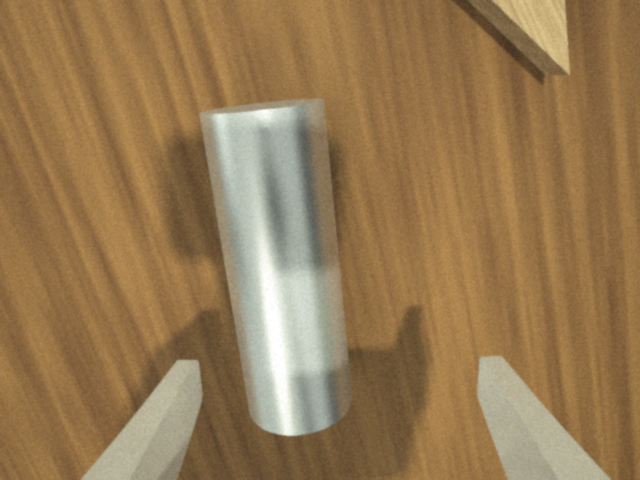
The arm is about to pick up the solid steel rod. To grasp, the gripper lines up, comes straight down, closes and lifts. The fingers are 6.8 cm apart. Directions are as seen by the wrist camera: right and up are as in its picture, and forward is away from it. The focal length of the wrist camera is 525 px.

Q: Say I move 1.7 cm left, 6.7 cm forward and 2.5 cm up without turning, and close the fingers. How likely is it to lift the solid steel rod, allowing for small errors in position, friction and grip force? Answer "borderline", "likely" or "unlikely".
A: likely

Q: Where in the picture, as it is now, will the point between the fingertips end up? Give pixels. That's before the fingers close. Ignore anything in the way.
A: (286, 262)

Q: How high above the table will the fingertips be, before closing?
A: 0.8 cm

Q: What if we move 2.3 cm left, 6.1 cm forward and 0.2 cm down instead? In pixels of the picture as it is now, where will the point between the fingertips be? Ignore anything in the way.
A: (270, 338)

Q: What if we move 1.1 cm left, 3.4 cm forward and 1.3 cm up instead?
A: (300, 304)

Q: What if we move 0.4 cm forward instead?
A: (337, 372)

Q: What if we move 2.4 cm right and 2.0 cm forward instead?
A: (421, 358)

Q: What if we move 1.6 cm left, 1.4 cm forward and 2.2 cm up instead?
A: (276, 283)

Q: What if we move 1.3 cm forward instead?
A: (336, 364)

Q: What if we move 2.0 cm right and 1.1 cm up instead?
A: (421, 330)
